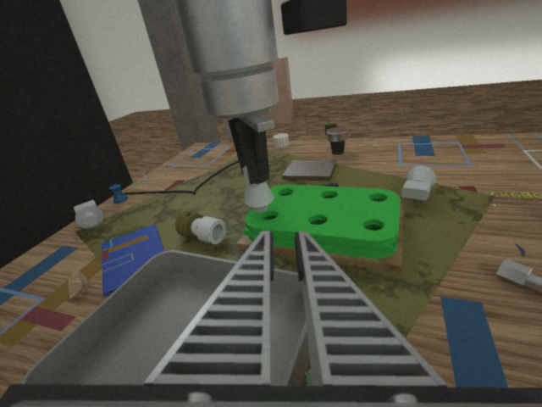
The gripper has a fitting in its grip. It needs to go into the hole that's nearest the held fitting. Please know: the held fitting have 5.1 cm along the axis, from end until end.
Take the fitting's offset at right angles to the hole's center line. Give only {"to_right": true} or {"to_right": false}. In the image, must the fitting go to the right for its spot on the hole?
{"to_right": true}
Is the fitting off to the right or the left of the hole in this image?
The left
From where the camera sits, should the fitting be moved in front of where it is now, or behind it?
in front
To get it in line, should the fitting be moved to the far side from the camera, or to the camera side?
To the camera side, 12.6 mm.
